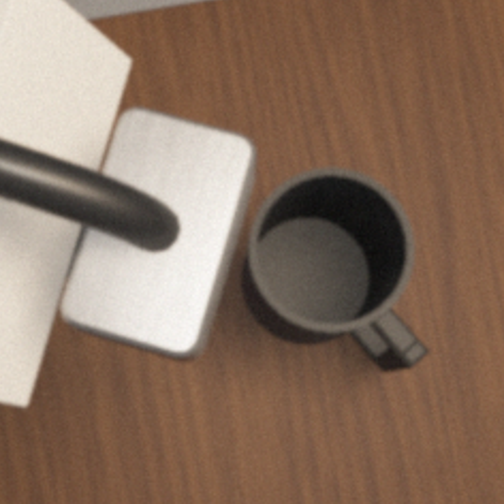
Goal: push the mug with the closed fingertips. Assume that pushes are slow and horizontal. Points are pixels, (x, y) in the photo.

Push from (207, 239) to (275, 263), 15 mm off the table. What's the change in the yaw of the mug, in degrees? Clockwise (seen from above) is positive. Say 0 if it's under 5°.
0
